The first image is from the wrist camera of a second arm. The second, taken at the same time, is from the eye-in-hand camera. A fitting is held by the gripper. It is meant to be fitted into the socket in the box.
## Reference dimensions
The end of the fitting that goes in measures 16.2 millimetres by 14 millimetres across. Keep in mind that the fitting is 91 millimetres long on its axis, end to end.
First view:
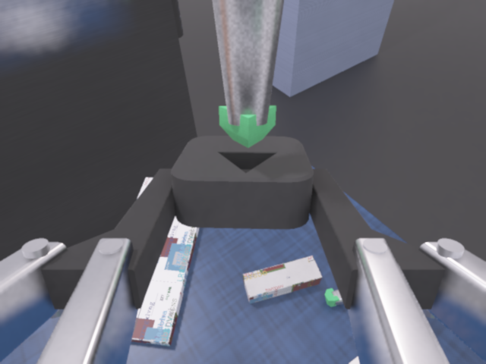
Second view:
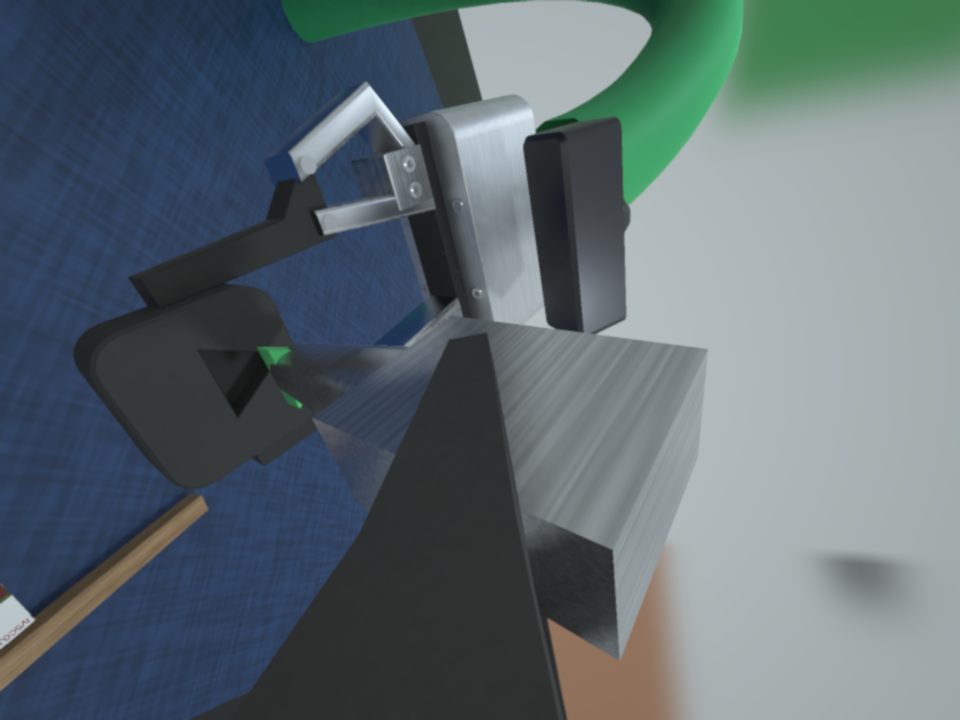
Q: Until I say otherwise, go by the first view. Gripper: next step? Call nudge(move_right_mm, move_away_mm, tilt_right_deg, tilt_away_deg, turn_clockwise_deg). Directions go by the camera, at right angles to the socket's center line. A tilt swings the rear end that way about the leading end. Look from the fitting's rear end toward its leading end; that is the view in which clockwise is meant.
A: nudge(-0.2, 7.2, 0, 0, 2)
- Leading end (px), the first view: (247, 142)
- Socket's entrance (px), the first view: (246, 158)
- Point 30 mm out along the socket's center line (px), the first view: (247, 55)
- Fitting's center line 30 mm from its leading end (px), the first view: (248, 23)
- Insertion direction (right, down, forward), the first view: [0.00, 0.90, 0.43]
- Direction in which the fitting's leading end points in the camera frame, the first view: [0.00, 0.90, 0.43]
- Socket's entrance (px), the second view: (241, 373)
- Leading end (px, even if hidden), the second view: (282, 363)
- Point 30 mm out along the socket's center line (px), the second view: (306, 399)
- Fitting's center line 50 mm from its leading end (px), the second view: (425, 409)
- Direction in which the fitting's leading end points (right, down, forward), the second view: [-0.79, -0.17, 0.59]
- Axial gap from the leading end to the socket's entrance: 7.7 mm
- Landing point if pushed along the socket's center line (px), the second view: (267, 358)
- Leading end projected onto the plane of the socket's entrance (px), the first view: (247, 167)
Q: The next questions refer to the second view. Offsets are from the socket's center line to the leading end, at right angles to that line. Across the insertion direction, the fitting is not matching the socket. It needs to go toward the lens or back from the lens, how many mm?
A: Toward the lens, 4.4 mm.
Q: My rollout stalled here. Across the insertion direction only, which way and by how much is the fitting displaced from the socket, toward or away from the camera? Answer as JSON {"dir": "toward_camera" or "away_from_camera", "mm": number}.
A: {"dir": "away_from_camera", "mm": 4.4}
